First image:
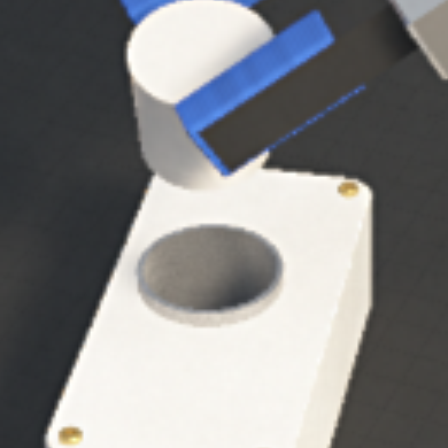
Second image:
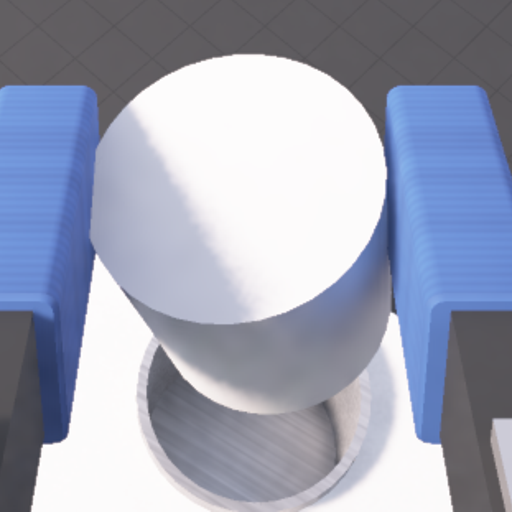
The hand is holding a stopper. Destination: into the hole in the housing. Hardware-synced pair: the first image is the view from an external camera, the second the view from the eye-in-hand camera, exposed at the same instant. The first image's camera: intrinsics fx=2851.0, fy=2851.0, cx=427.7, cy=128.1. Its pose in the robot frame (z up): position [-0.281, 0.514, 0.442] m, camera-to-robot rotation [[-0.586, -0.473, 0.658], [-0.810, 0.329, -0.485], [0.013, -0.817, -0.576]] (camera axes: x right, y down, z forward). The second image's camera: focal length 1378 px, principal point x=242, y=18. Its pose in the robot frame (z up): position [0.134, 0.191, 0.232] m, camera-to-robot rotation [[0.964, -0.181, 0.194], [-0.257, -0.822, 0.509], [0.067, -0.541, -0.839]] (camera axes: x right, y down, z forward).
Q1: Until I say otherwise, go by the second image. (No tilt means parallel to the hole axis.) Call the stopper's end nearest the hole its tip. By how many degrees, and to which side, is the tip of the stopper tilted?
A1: 14° to the right
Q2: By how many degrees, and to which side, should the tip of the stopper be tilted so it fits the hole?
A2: 14° to the left
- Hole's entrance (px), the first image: x=210, y=268
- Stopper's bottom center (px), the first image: x=205, y=142
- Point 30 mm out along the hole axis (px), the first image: x=206, y=162
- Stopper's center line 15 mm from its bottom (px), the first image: x=204, y=97
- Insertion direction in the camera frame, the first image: [-0.01, 0.82, 0.58]
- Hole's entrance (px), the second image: x=254, y=391
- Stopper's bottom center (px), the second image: x=274, y=299
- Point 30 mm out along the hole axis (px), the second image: x=272, y=316
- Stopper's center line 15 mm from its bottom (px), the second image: x=254, y=243
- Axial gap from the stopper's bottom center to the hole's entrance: 35.7 mm
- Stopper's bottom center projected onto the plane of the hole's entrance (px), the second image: x=252, y=391
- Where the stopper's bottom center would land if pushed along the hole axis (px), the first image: x=210, y=268
